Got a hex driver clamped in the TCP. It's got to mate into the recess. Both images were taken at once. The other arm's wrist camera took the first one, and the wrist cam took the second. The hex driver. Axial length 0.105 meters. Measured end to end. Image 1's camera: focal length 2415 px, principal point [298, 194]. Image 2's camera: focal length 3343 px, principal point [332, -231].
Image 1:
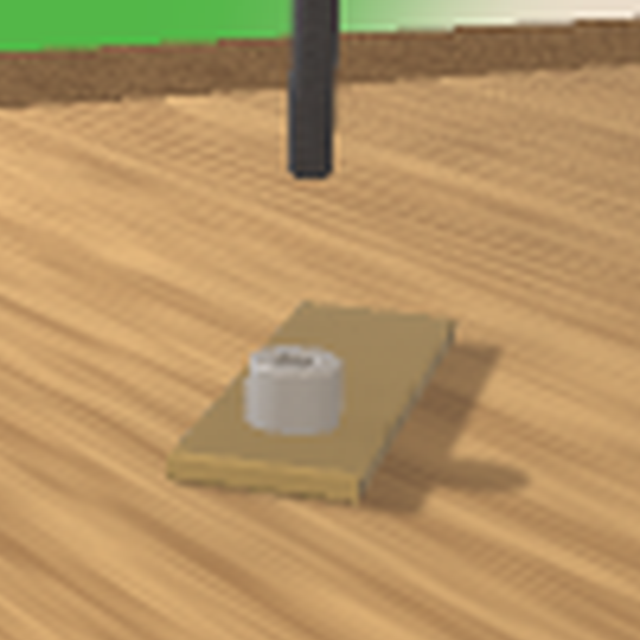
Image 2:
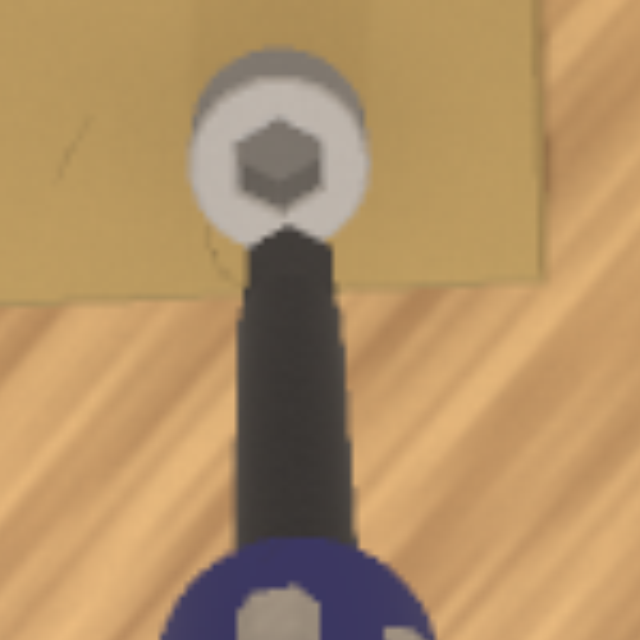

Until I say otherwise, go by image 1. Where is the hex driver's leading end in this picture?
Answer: [309, 175]

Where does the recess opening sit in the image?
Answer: [296, 359]

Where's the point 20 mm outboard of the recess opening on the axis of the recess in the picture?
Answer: [305, 211]

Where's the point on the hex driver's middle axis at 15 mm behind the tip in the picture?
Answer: [313, 60]

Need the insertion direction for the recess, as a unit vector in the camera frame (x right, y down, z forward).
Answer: [-0.06, 0.97, 0.22]

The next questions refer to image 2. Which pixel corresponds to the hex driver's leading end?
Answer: [289, 270]

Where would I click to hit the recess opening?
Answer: [279, 165]

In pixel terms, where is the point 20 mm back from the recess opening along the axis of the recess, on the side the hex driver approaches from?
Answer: [280, 252]

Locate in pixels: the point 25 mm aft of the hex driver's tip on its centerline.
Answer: [292, 418]

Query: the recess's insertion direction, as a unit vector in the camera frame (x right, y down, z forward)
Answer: [-0.02, -0.16, 0.99]

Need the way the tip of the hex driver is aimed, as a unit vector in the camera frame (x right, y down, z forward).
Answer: [-0.02, -0.17, 0.98]

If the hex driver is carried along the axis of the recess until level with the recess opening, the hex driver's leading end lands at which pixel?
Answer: [287, 159]

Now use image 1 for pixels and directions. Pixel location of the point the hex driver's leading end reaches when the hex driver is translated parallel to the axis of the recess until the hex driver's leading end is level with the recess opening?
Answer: [298, 360]

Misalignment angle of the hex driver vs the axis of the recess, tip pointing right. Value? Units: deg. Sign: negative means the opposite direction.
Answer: 1

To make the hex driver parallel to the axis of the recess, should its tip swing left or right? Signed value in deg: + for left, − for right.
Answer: 1

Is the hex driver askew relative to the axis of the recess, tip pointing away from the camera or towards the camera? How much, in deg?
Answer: 0°

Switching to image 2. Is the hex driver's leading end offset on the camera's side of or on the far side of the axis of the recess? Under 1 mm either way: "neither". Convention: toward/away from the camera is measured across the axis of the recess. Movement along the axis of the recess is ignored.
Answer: neither
